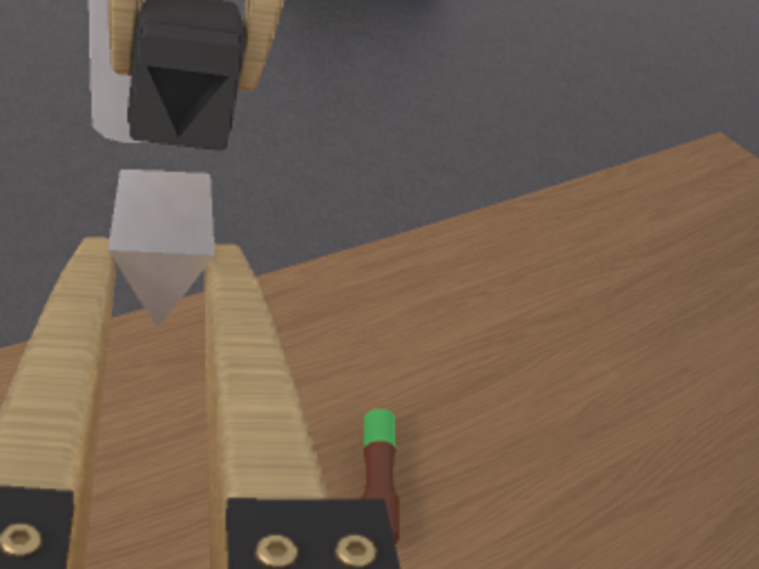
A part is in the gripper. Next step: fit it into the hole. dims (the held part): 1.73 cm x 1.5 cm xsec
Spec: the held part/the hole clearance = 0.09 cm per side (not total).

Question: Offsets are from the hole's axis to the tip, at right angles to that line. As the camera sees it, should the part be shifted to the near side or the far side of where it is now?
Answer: the near side

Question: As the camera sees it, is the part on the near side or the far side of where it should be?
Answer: the far side

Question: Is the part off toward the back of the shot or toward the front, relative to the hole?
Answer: Toward the back

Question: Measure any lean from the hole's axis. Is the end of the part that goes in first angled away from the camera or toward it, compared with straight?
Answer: toward

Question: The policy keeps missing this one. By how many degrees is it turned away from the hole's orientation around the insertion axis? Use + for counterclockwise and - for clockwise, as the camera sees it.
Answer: 4.1°

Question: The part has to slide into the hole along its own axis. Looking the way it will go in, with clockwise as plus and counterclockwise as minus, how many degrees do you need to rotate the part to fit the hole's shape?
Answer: +4.1°

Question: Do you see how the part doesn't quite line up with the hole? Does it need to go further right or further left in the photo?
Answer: It needs to go further right.
